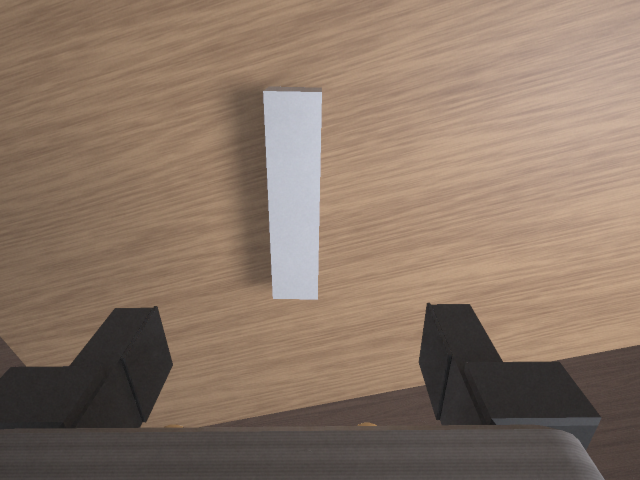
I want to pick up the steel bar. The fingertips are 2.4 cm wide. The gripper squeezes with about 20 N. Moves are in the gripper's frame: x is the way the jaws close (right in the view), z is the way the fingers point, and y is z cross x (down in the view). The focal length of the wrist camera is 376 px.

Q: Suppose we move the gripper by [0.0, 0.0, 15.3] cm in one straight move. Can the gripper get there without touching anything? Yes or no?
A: No

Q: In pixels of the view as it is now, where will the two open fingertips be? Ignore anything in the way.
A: [249, 180] and [368, 178]

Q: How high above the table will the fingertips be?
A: -2.6 cm
